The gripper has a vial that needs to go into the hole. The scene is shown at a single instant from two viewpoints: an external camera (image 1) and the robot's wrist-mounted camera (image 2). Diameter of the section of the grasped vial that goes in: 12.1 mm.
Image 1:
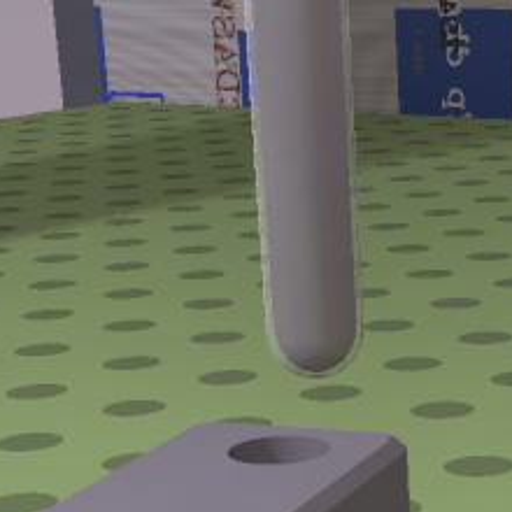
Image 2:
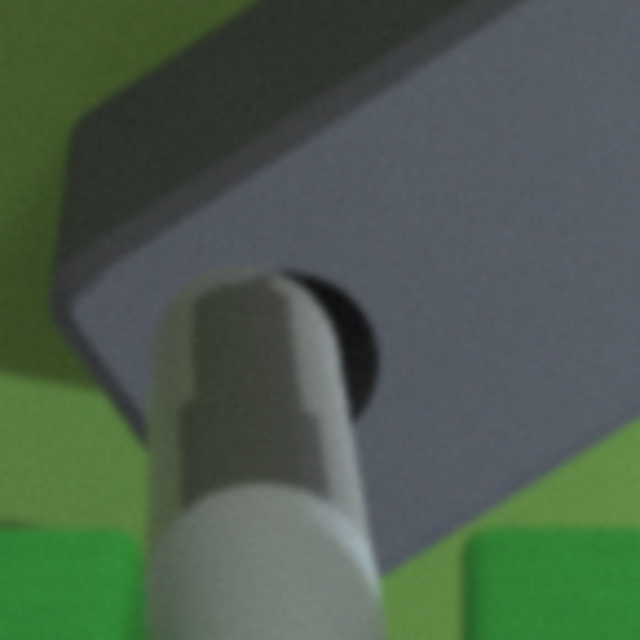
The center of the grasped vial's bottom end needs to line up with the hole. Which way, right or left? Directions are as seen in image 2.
right
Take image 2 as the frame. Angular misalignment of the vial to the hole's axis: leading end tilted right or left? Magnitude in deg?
0°
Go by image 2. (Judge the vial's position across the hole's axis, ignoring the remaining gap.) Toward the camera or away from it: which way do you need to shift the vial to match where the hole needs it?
Away
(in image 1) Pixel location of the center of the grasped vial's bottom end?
(318, 376)
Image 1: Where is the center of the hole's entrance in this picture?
(278, 449)
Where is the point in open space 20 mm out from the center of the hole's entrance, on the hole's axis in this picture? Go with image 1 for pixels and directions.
(268, 295)
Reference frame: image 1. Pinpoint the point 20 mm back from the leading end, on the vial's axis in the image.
(308, 216)
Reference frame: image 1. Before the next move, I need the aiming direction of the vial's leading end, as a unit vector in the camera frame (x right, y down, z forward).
[0.03, 0.94, 0.33]
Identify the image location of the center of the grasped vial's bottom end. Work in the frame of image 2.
(241, 334)
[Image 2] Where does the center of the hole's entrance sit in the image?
(286, 362)
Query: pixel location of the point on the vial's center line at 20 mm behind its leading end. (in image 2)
(249, 433)
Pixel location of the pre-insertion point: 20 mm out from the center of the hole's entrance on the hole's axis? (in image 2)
(297, 458)
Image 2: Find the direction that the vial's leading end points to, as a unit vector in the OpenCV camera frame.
[-0.12, -0.39, 0.91]
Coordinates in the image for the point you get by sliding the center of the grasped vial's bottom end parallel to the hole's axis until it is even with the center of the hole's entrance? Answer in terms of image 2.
(238, 291)
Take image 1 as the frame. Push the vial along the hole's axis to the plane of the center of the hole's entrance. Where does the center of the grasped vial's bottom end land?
(322, 453)
